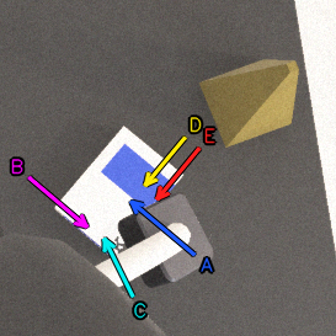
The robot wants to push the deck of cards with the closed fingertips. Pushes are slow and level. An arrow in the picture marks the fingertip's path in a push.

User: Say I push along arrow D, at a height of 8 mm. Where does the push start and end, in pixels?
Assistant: From (184, 138) to (146, 184)

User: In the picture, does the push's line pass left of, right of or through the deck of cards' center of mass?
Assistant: Right of it

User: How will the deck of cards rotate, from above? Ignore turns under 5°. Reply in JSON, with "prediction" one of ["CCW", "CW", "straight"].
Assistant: {"prediction": "CW"}
